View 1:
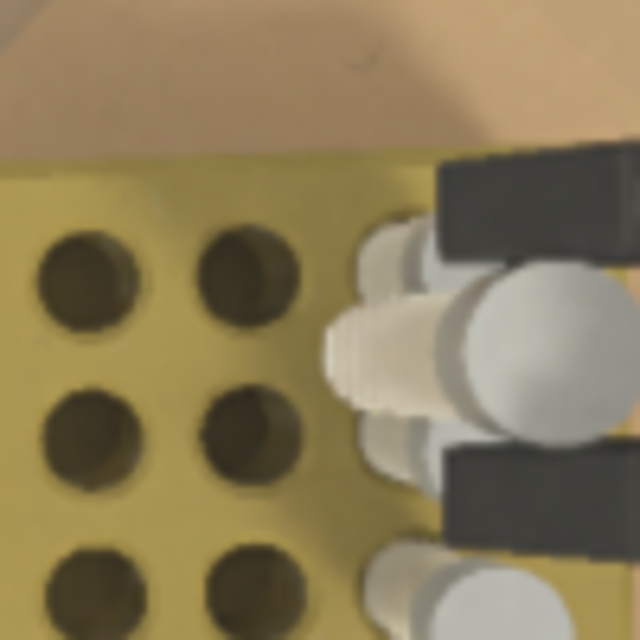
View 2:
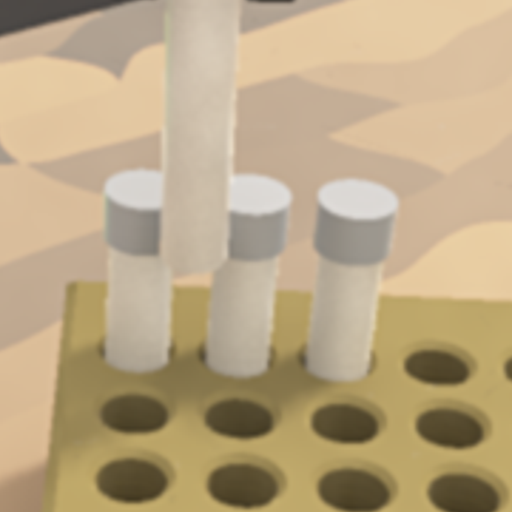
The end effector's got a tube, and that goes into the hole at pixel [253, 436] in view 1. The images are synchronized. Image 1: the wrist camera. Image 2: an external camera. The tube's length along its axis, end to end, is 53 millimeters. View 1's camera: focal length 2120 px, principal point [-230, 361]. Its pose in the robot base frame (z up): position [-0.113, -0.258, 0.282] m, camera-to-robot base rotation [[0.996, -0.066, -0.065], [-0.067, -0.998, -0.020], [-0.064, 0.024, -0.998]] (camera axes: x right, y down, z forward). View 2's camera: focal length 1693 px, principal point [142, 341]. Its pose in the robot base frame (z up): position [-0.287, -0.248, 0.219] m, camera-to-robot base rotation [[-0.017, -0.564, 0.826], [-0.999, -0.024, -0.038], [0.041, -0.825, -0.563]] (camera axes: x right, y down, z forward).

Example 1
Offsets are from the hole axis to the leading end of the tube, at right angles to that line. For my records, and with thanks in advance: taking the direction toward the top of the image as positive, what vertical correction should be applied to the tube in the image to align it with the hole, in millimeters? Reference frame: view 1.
-9 mm
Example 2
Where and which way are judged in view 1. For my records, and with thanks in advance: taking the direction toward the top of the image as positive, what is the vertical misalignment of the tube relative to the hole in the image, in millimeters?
+9 mm
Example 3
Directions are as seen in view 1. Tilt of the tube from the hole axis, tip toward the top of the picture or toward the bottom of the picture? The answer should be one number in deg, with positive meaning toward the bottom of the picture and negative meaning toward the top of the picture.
1
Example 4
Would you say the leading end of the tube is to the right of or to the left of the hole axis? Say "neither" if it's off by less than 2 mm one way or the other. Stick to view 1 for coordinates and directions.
right
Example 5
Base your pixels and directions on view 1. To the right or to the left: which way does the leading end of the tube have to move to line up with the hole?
left
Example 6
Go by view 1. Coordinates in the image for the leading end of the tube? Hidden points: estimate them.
[377, 356]
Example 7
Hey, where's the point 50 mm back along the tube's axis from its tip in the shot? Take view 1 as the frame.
[547, 353]
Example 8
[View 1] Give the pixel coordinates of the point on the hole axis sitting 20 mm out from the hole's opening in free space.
[289, 449]
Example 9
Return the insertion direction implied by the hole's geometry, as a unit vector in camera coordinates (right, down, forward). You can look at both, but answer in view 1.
[0.06, -0.02, 1.00]
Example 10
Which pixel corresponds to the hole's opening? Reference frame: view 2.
[239, 413]
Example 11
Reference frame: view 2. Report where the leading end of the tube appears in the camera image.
[193, 258]
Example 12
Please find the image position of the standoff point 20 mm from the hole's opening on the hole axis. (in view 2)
[249, 304]
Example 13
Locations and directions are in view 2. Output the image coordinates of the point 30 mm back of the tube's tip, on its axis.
[200, 74]
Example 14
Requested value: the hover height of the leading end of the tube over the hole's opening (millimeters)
23 mm
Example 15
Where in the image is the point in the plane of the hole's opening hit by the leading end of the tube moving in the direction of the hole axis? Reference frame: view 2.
[184, 382]
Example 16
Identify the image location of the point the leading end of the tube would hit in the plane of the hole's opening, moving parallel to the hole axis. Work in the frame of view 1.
[327, 351]
